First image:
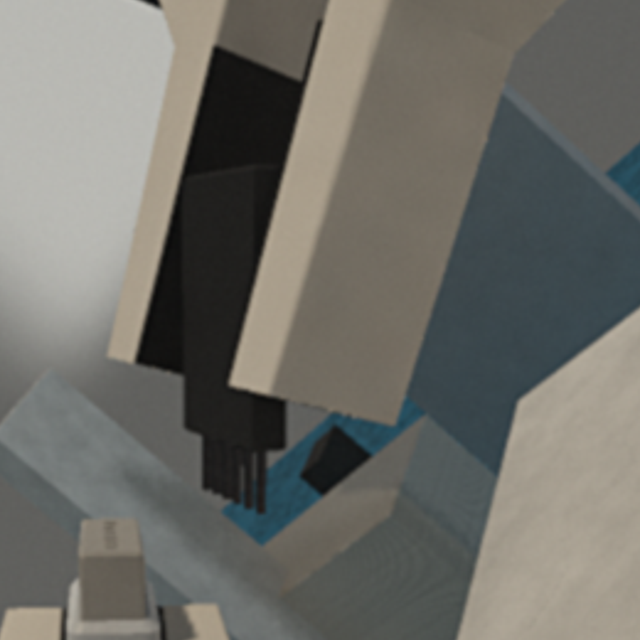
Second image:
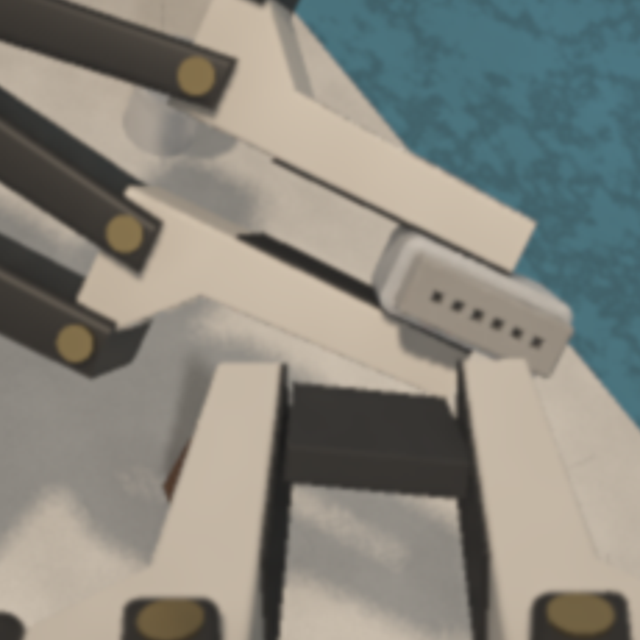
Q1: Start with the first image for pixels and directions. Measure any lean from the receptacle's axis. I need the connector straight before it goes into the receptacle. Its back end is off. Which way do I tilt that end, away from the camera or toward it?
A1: Away from the camera.

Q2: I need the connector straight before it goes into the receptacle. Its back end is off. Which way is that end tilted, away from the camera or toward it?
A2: Toward the camera.

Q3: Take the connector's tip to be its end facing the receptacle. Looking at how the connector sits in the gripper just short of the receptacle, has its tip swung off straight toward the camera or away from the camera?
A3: Its tip has swung 2° away from the camera.

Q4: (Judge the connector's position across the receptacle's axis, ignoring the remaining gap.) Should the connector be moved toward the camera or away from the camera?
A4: away from the camera

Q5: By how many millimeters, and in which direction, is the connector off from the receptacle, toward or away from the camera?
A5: 9 mm toward the camera

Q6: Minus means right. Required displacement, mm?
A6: 13 mm
